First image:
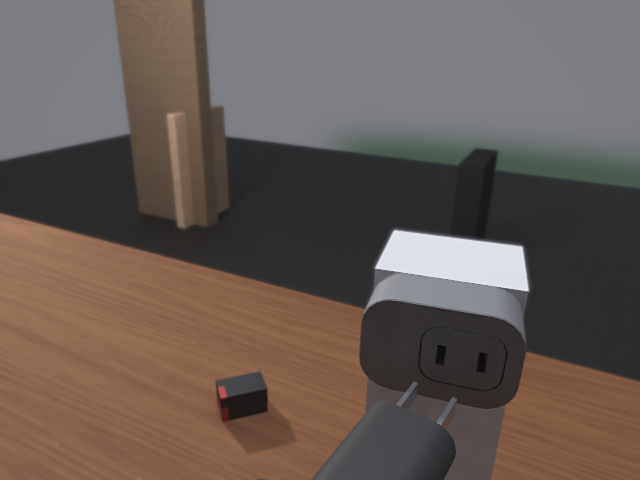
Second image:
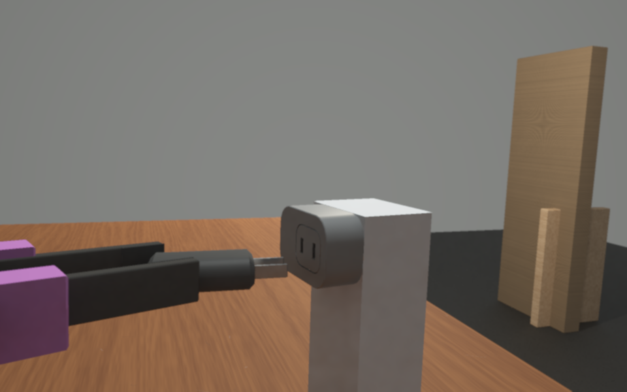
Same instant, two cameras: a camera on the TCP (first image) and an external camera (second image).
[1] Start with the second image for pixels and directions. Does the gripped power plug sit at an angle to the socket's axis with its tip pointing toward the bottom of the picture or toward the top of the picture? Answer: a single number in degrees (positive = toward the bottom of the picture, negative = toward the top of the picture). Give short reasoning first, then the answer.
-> Tip at x=285, y=266
30 mm back along its center line: x=222, y=269
If it were straight, that would be at x=226, y=273
The difference has a component of 3.4 px toward the top of the picture
At about 2.16 px/mm, that's 3.4 / 2.16 = 1.6 mm
Its back end leans asin(1.6 / 30) = 3° that way, so its tip points toward the bottom of the picture
Answer: 3
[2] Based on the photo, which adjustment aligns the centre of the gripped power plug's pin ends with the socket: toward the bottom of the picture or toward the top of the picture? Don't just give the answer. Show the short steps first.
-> Tip at x=285, y=266, socket at x=307, y=248
Gap along the axis ≈ 8.4 mm
Pushed straight in, it lands at x=301, y=265
Its miss has a component of 16.2 px toward the bottom of the picture
Scale that way ≈ 2.07 px/mm
Offset = 16.2 / 2.07 = 7.8 mm
Answer: up
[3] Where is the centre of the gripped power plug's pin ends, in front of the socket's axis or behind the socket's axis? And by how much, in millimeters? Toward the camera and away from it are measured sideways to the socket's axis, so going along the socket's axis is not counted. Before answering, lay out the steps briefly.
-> The second image: tip at x=285, y=266, socket at x=307, y=248
The first image: tip at x=434, y=397, socket at x=461, y=359
Let g be the gap along the axis, d the offset away from the second image's camera, and s the offset downward in the second image
s ≈ 7.8 mm
In the second image it looks 11.4 mm out along the axis: 0.9 g + 0.45 d - 0.01 s = 11.4
In the first image it looks -6.9 mm across the axis (right is positive): -0.97 d + 0.24 s = -6.9
Solving: g = 8.2 mm, d = 9.0 mm
Answer: 9.0 mm behind
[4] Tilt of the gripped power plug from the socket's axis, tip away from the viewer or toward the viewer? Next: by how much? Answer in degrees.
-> 16 deg toward
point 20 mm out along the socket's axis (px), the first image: x=457, y=399
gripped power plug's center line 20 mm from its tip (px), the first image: x=407, y=437
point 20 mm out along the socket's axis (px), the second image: x=269, y=251
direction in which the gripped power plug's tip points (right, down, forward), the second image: [0.98, -0.02, 0.20]
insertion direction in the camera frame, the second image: [0.89, -0.03, 0.46]
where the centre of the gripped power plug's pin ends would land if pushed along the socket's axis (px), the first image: x=437, y=381
